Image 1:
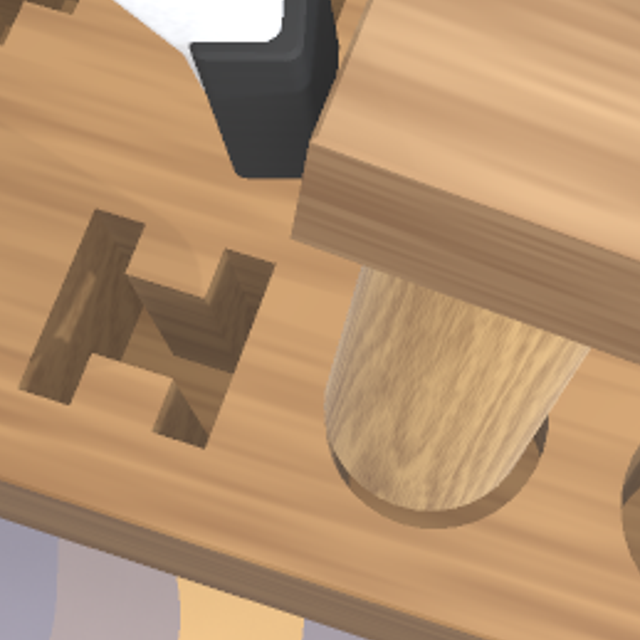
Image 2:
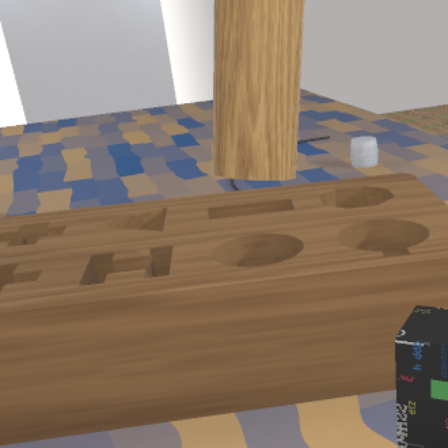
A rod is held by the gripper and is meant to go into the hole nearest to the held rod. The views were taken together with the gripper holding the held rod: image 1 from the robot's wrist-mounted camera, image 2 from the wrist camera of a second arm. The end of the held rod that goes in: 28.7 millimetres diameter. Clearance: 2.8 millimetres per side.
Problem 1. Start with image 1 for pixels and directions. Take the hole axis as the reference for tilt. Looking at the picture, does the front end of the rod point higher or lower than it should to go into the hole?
lower
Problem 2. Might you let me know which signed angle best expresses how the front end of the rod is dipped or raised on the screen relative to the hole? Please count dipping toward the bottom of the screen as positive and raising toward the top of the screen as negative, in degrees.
+3.4°
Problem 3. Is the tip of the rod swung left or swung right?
It's swung left.
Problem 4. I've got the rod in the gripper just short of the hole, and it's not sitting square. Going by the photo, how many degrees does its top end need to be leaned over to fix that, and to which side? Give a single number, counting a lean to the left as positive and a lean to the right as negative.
10.2°
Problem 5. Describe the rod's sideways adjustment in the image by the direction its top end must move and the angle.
Left, 10.2°
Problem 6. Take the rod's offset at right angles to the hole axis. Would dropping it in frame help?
No
